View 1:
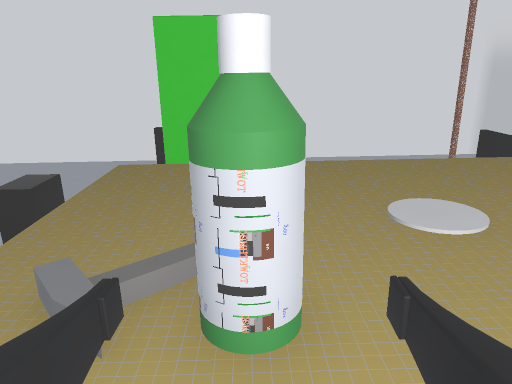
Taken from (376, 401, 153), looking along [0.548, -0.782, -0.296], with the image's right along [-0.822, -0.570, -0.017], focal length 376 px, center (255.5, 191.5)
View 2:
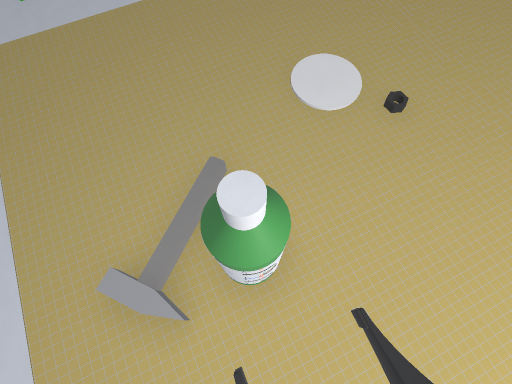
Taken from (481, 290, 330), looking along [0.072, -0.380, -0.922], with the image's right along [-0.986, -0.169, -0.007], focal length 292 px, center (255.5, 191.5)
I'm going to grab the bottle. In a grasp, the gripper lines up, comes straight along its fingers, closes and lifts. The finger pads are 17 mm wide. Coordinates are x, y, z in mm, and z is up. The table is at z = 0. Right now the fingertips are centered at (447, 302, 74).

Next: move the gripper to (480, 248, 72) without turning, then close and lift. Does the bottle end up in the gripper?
No.

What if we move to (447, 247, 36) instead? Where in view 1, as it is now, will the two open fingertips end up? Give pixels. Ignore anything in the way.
(220, 311) and (412, 310)

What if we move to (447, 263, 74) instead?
(194, 256) and (413, 254)

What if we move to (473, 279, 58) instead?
(133, 286) and (342, 285)

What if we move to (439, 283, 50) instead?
(179, 331) and (416, 331)

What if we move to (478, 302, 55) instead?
(82, 312) and (311, 311)

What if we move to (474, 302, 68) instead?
(83, 289) and (320, 288)

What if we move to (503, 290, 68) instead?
(71, 260) and (275, 258)

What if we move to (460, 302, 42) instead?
(111, 354) and (347, 354)
